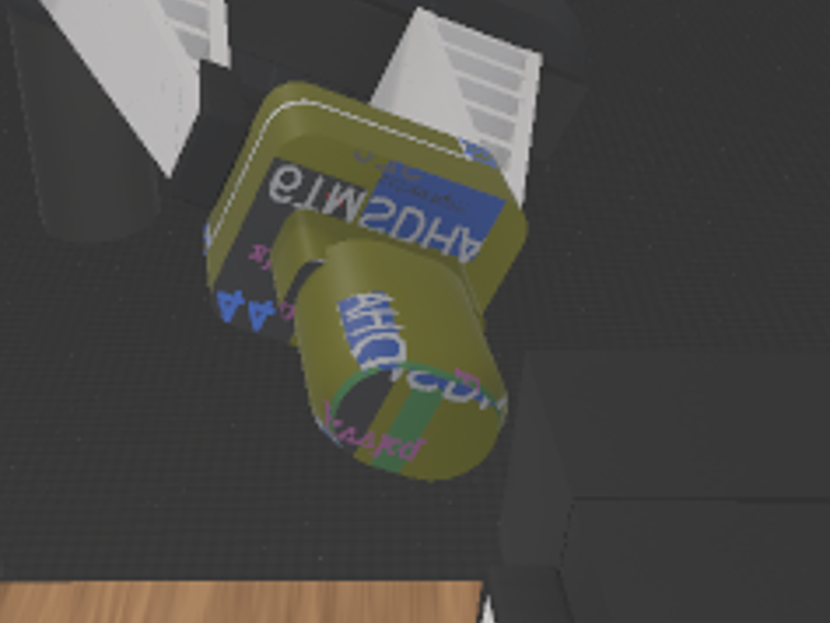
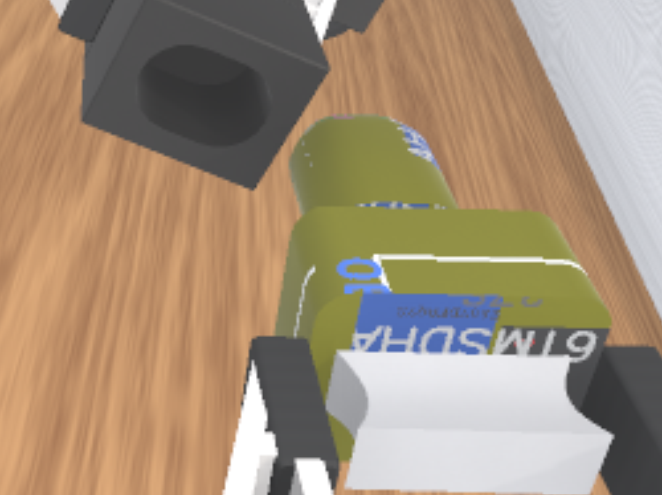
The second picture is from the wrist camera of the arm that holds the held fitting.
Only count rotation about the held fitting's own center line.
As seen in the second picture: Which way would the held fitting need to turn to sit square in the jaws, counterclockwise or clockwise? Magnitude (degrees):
0°
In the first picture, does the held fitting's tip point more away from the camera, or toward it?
Toward
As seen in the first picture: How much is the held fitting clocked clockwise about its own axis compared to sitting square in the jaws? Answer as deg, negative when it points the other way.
0
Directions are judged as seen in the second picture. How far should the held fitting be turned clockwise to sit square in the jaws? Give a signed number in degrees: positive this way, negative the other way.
0
